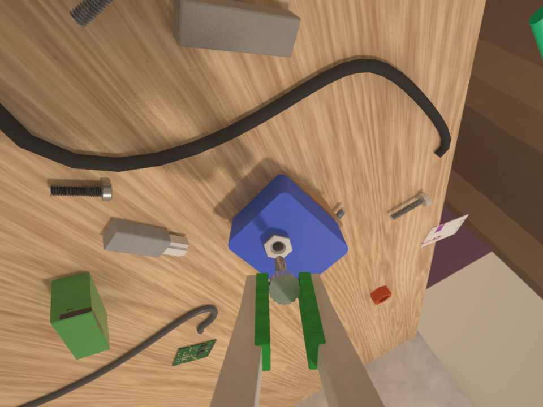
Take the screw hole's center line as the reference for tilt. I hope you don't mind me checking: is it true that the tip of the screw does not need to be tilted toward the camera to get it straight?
No
